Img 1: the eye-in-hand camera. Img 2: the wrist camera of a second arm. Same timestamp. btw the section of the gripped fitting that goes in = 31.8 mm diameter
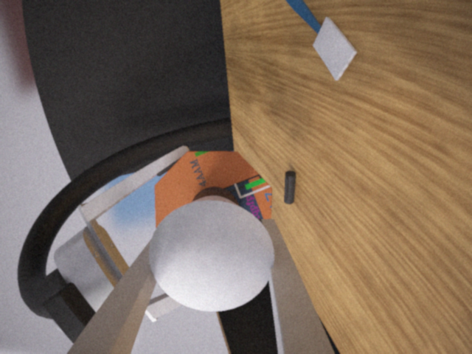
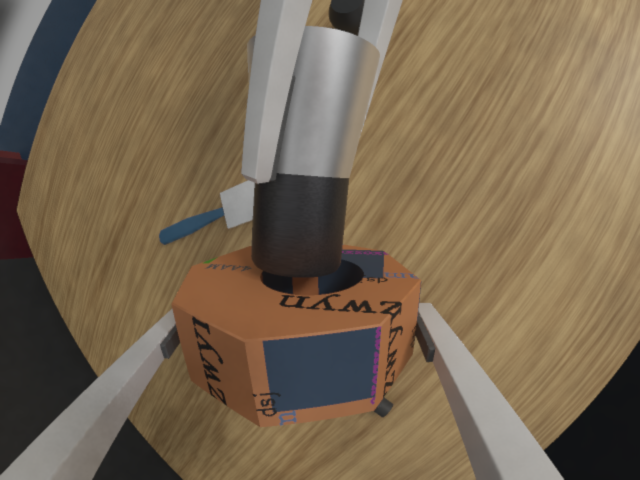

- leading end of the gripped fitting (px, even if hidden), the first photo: [214, 210]
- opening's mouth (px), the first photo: [216, 218]
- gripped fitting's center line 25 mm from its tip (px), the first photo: [213, 221]
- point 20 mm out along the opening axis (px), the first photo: [212, 226]
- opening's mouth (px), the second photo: [311, 273]
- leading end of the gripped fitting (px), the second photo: [295, 262]
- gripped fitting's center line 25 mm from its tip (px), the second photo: [300, 192]
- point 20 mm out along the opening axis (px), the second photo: [310, 216]
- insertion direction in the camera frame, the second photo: [0.02, 0.96, 0.27]
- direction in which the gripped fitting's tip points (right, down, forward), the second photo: [-0.09, 0.97, 0.23]
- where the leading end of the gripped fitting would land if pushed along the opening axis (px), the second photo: [296, 270]
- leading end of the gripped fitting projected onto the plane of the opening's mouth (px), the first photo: [215, 209]
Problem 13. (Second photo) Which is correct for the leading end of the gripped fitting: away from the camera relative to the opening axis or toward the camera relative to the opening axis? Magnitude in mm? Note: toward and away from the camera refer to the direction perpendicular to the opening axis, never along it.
away, 3.4 mm
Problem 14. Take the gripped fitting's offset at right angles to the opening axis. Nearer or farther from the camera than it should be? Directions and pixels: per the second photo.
farther
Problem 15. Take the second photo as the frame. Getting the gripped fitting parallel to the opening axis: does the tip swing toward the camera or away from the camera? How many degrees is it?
away, 2°
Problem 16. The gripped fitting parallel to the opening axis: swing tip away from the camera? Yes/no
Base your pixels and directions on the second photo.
yes
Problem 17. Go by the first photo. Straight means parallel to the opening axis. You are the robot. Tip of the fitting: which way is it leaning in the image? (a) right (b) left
b
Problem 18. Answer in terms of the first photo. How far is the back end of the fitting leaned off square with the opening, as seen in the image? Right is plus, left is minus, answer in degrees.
5°
